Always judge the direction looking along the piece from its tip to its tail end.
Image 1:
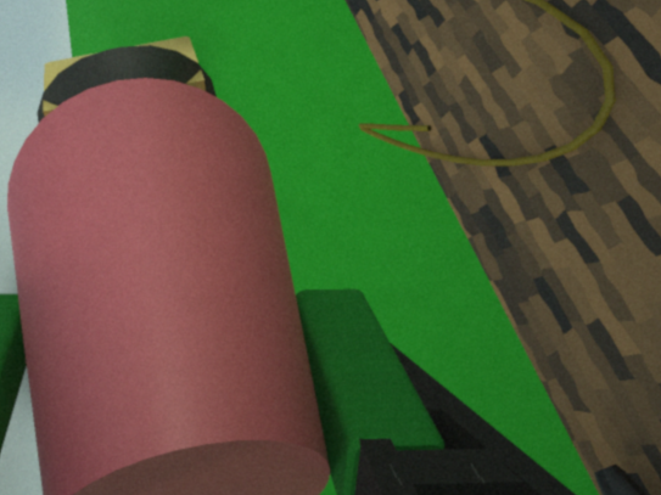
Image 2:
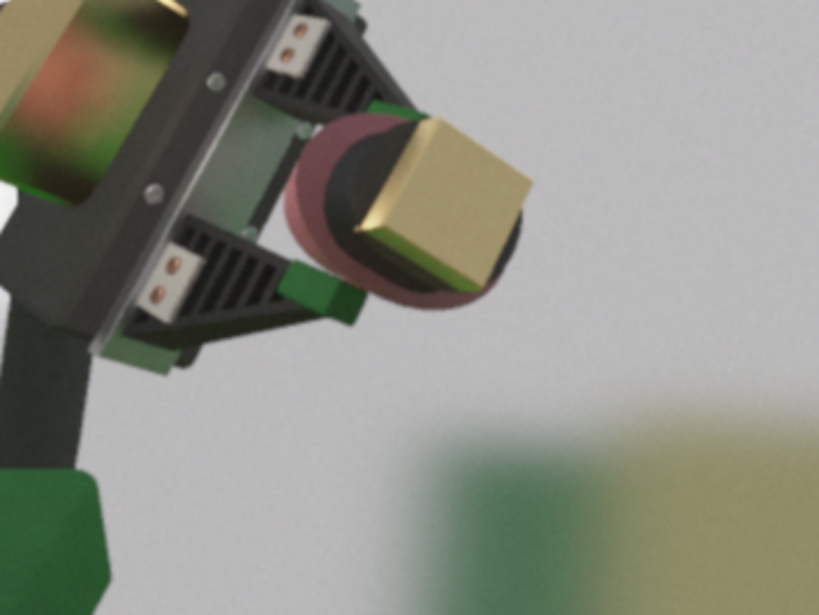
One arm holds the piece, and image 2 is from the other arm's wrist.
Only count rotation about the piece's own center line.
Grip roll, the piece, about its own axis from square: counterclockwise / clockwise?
Clockwise
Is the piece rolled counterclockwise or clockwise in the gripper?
Clockwise
